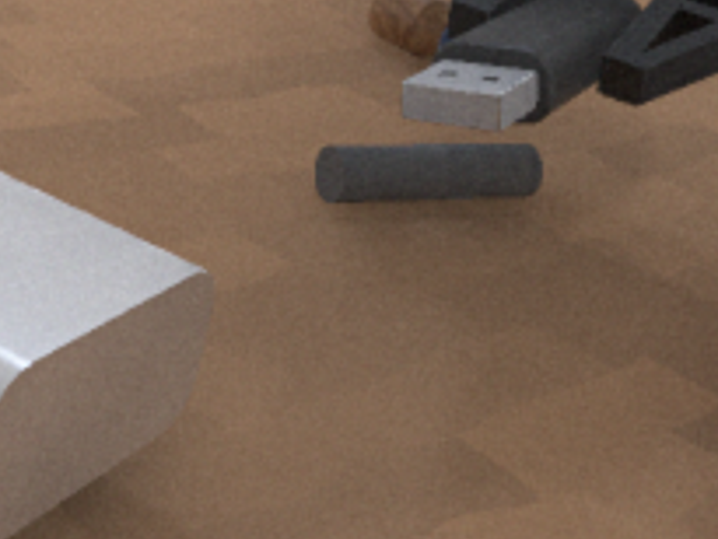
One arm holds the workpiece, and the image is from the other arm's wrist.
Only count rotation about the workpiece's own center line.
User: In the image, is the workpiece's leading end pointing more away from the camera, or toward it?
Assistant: toward
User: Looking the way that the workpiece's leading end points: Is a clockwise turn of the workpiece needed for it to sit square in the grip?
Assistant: no
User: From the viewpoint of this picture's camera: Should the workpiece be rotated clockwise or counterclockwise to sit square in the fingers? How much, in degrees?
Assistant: 13.3° clockwise
